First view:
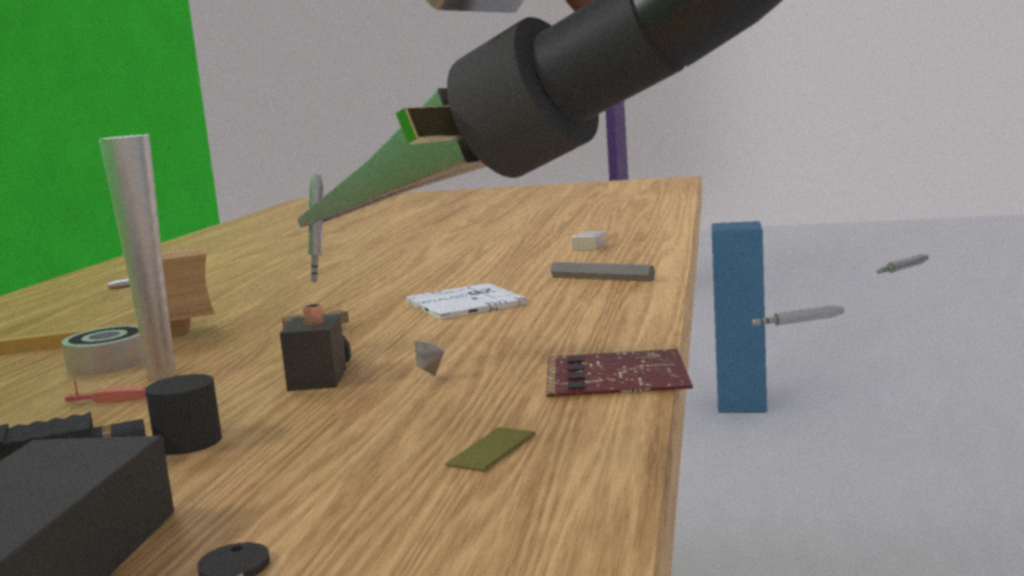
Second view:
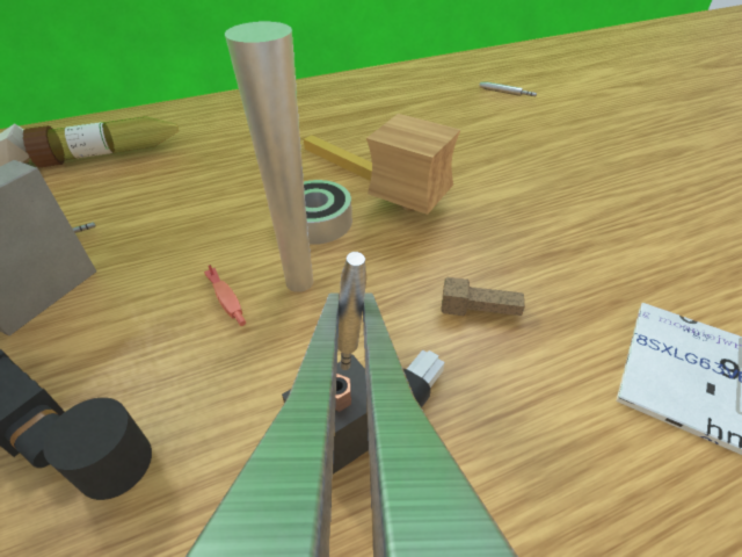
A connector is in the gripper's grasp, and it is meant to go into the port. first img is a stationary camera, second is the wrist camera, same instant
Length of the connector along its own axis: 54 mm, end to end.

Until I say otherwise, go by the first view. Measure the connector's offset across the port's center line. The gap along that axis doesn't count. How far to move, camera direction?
2 mm toward the camera.

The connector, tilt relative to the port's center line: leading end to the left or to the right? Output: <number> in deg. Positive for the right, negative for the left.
-8

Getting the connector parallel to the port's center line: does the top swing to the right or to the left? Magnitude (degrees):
Left, 8 degrees

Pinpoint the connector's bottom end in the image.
[314, 281]

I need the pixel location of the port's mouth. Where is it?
[312, 305]

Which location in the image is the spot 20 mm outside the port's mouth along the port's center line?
[307, 266]

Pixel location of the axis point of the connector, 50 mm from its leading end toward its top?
[316, 182]

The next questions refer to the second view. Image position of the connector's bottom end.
[345, 366]

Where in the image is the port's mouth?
[337, 385]

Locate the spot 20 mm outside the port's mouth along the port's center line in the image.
[333, 351]

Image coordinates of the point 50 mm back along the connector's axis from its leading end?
[354, 269]

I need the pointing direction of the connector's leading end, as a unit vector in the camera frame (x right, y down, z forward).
[-0.09, 0.64, 0.76]

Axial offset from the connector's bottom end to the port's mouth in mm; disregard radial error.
12 mm

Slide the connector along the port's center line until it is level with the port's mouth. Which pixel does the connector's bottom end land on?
[346, 385]

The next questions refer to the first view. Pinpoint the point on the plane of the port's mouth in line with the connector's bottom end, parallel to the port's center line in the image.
[317, 304]

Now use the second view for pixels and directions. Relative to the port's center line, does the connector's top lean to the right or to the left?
Right

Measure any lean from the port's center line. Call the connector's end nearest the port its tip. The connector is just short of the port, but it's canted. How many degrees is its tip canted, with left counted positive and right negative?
+5°
